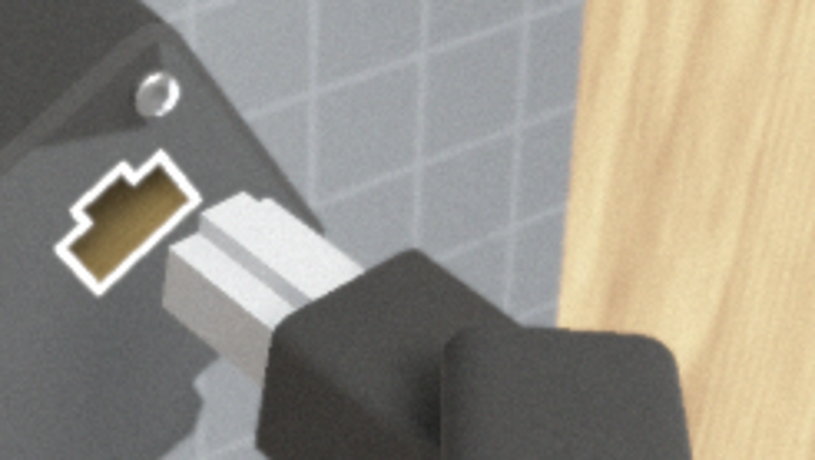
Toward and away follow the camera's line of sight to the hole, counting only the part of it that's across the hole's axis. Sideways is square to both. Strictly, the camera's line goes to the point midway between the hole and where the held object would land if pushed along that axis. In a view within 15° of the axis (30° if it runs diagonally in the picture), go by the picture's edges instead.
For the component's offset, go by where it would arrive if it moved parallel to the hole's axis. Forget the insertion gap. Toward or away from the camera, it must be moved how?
Away from the camera
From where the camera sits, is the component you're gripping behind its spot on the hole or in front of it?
In front
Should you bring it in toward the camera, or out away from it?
Out away from it
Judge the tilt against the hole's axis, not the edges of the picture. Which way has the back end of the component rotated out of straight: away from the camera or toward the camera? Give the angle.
Away from the camera, 12°
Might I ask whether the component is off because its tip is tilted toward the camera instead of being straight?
Yes
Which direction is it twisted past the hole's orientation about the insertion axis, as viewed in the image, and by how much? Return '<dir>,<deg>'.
clockwise,33
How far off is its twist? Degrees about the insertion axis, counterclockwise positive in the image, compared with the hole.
-33
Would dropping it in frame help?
Yes
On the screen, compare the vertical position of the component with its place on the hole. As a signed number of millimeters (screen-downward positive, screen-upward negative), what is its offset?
-3.5 mm
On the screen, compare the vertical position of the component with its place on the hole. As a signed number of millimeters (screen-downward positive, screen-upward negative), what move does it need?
+3.5 mm
